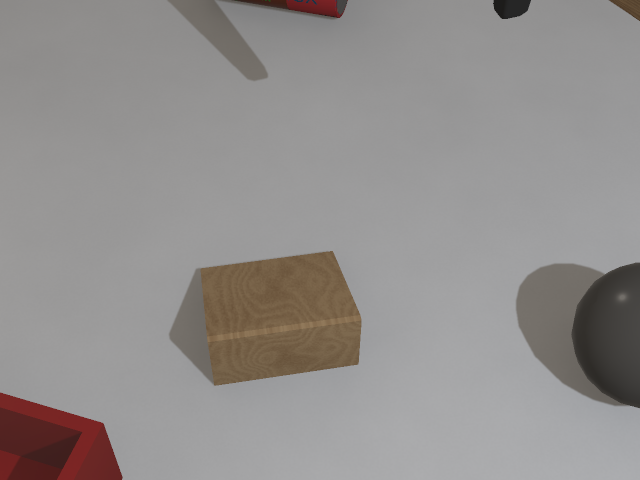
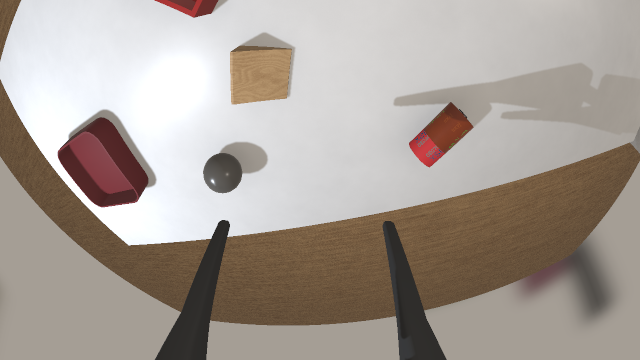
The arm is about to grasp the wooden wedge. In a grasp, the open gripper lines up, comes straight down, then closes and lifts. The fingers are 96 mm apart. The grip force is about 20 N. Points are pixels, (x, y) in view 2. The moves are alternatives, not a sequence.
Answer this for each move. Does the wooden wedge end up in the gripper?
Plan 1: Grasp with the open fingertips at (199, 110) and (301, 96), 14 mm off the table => No
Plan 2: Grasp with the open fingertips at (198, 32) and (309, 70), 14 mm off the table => No
